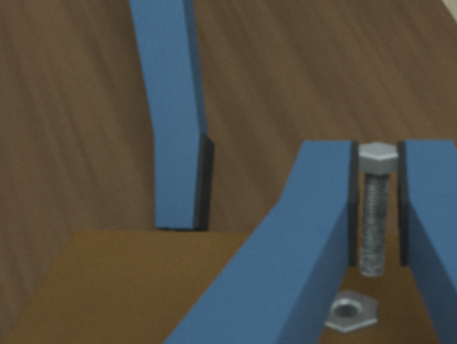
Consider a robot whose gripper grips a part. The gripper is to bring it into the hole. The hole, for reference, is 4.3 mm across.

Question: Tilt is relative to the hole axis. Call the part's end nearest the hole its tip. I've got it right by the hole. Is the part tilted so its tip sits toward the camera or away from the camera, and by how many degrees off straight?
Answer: Tip toward the camera, 3°

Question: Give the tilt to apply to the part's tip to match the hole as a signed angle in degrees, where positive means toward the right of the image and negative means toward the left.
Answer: +2°

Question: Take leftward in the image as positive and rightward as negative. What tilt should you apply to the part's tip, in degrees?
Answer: -2°

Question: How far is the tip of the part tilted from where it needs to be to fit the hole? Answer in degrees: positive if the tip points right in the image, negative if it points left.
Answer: -2°

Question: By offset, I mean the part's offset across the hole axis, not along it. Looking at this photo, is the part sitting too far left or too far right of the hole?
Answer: It's sitting too far right.
